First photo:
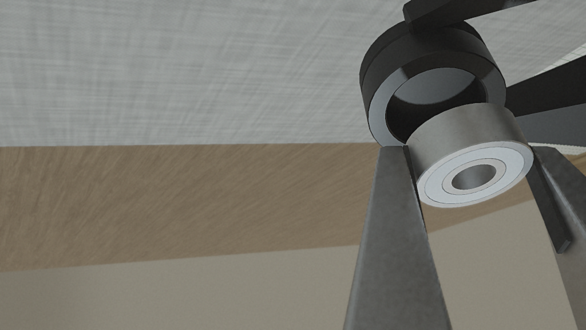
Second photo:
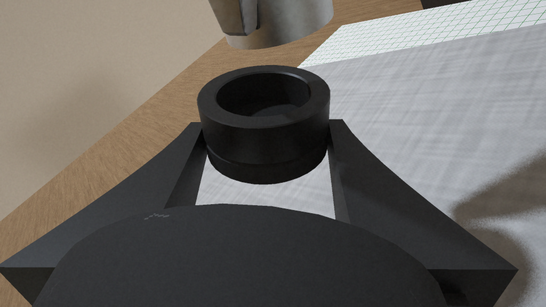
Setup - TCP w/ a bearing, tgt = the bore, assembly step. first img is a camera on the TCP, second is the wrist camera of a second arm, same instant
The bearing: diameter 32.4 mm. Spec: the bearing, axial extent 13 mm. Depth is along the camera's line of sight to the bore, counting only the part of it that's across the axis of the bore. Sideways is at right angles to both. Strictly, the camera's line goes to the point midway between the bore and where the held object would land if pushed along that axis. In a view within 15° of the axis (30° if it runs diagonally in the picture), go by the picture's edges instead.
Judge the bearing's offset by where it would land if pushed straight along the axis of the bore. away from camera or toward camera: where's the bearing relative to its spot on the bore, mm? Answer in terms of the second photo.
toward camera, 3 mm

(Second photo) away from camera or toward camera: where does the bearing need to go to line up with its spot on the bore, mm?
away from camera, 3 mm

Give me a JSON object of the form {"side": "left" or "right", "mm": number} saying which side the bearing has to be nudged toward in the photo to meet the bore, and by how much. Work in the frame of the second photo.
{"side": "left", "mm": 6}

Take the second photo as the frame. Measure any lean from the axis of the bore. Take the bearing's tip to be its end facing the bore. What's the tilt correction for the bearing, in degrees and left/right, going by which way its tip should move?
12° left

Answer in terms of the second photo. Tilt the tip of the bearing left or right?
Left
